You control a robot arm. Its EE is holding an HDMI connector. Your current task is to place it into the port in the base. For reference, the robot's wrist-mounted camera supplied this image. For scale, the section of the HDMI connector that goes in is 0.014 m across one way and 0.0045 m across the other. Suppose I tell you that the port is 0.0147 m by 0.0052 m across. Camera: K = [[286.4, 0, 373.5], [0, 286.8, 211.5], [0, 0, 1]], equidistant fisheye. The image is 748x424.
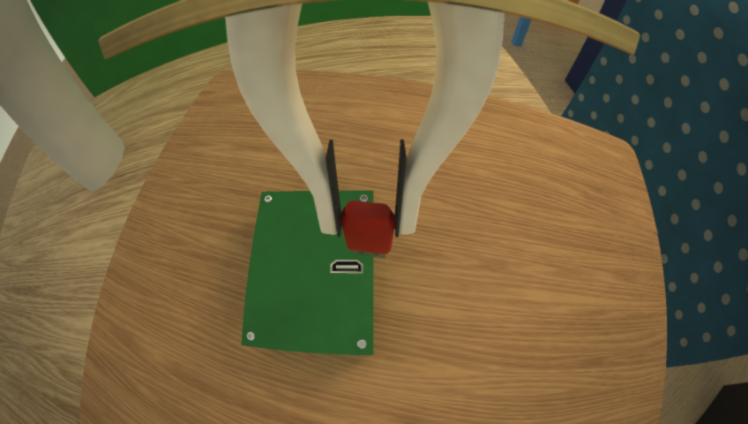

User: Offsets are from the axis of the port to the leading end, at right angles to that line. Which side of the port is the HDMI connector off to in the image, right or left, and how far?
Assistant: Right, 11.6 mm

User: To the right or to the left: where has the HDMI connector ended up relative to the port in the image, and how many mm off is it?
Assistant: To the right, 11.6 mm

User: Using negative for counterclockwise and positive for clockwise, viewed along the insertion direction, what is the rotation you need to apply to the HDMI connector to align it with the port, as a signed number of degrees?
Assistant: -7°

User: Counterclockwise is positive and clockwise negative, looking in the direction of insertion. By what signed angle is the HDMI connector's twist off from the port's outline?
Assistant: -7°
